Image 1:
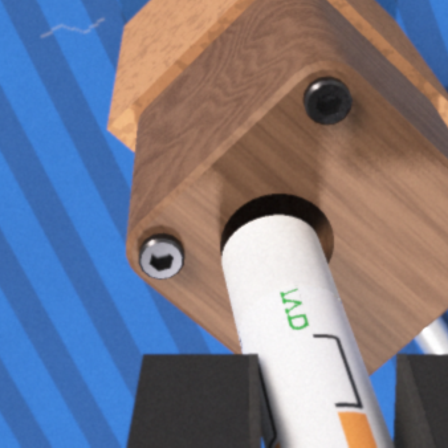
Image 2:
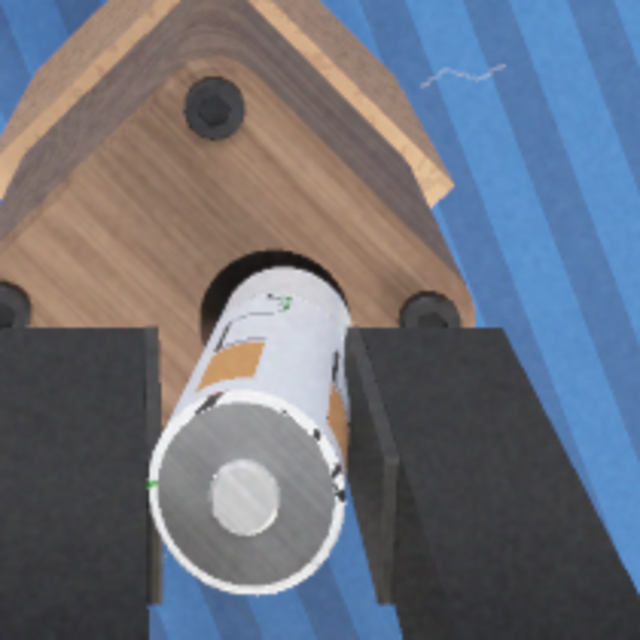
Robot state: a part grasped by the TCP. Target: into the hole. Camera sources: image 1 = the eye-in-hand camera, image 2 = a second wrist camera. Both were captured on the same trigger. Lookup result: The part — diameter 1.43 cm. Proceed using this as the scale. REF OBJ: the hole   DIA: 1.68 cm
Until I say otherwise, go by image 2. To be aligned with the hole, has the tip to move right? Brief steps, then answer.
Tip at (286, 334), hole at (274, 322)
Gap along the axis ≈ 2.5 mm
Pushed straight in, it lands at (285, 324)
Its miss has a component of 10.7 px right
Scale that way ≈ 9.07 px/mm
Offset = 10.7 / 9.07 = 1.2 mm
Answer: No

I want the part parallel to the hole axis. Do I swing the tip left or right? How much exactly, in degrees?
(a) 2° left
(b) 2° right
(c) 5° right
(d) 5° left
d

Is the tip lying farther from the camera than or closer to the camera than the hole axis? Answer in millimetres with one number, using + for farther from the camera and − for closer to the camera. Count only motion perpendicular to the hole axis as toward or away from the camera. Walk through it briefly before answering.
Image 2: tip at (286, 334), hole at (274, 322)
Image 1: tip at (270, 253), hole at (277, 245)
Let g be the gap along the axis, d the offset away from image 2's camera, and s the offset to the right in image 2
s ≈ 1.2 mm
In image 2 it looks 1.3 mm out along the axis: 0.4 g + 0.91 d - 0.01 s = 1.3
In image 1 it looks 0.9 mm out along the axis: 0.5 g - 0.86 d - 0.05 s = 0.9
Solving: g = 2.5 mm, d = 0.3 mm
Answer: +0.3

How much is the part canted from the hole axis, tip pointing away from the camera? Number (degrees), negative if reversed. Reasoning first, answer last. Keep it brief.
If it were straight, the part would be seen about 24° from end-on
It's seen about 13° from end-on
Its back end leans 24 - 13 = 11° closer to the camera, so its tip points farther from the camera
Answer: +11
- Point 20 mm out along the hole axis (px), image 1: (292, 324)
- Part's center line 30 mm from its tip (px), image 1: (321, 423)
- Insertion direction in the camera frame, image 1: [-0.06, -0.32, 0.95]
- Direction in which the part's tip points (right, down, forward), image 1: [-0.17, -0.49, 0.85]
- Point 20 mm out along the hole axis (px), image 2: (283, 411)
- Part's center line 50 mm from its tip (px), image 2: (245, 493)
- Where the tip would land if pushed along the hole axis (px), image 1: (269, 244)
